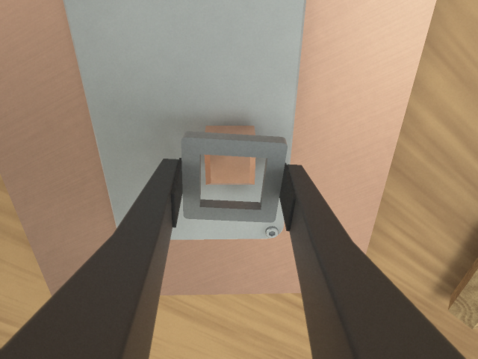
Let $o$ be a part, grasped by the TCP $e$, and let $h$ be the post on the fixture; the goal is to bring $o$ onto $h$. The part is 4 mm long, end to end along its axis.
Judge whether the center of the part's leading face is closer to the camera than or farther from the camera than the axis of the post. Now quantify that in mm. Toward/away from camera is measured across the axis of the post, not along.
Farther, 3.3 mm

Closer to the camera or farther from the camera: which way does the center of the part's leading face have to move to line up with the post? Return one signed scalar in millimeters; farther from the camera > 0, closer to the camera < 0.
-3.3

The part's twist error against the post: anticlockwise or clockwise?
The twist error is clockwise.

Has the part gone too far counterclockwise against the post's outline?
No

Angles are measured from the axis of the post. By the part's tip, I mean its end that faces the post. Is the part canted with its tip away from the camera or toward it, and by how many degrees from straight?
Tip toward the camera, 2°

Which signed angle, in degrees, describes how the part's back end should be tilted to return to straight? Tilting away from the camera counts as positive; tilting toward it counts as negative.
-2°

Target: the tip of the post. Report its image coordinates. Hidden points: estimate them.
(230, 166)

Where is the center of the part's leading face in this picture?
(232, 176)

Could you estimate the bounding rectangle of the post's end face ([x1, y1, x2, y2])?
[209, 149, 250, 183]

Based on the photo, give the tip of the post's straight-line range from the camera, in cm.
12.3 cm

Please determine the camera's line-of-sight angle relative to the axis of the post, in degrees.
31°

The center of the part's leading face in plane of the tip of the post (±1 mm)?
Yes

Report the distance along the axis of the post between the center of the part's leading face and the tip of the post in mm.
1.0 mm

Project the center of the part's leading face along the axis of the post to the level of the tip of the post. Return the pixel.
(232, 174)

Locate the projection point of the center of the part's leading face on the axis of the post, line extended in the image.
(230, 168)

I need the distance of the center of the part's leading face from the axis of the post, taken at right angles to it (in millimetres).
3.4 mm
